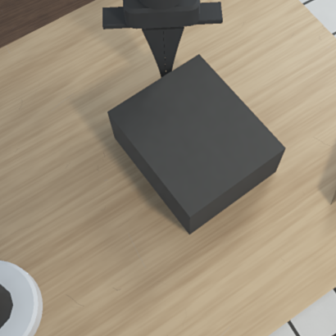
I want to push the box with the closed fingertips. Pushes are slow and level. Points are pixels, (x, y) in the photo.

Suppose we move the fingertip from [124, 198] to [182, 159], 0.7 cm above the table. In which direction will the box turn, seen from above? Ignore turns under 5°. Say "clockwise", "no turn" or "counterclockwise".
no turn
